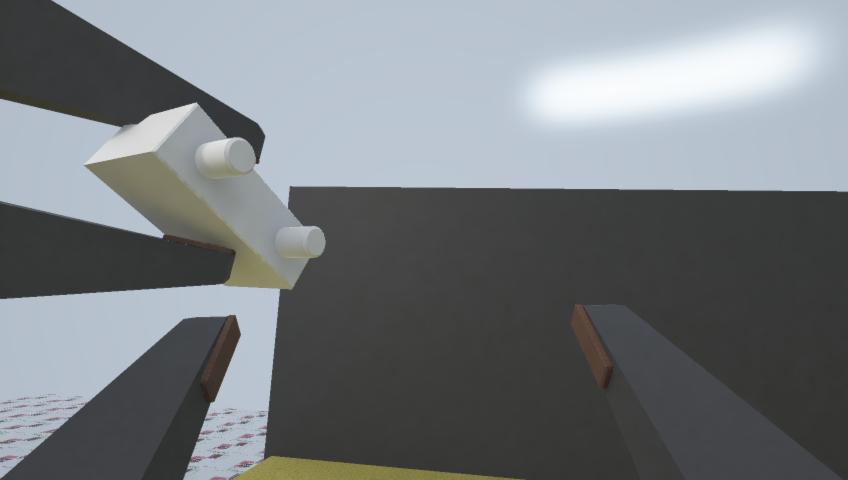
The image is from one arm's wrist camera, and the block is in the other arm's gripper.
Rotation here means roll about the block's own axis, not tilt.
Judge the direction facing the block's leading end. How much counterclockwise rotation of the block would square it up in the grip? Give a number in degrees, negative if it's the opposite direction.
29
